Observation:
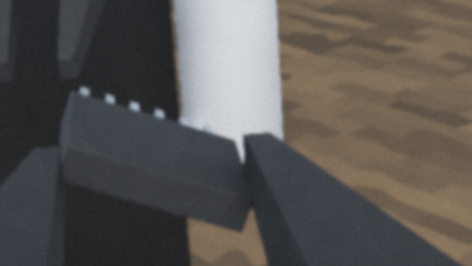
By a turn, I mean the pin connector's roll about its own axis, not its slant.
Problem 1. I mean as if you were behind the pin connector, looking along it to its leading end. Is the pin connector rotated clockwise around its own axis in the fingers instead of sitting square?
yes
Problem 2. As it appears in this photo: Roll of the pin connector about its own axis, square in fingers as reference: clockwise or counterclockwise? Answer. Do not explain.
clockwise
